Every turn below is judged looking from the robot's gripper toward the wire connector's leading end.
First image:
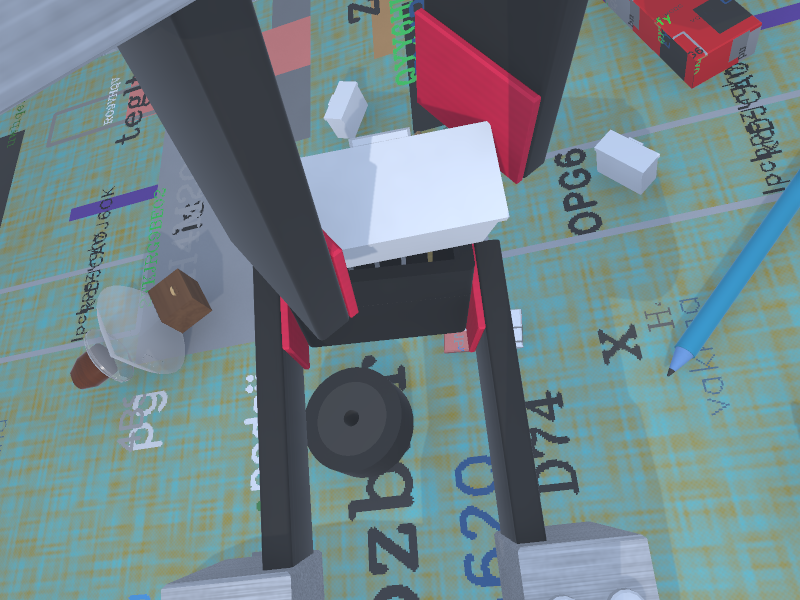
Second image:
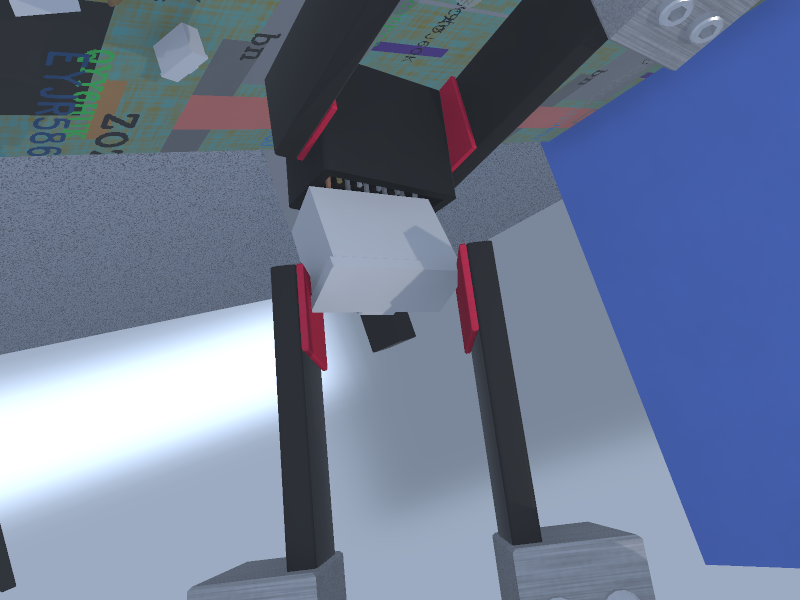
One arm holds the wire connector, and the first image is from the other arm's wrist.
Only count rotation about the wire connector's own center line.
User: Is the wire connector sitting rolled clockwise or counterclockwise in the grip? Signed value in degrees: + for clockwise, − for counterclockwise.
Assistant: 29

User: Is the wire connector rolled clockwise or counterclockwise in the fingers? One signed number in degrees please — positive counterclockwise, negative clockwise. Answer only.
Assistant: -29

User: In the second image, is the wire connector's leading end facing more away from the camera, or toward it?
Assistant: away
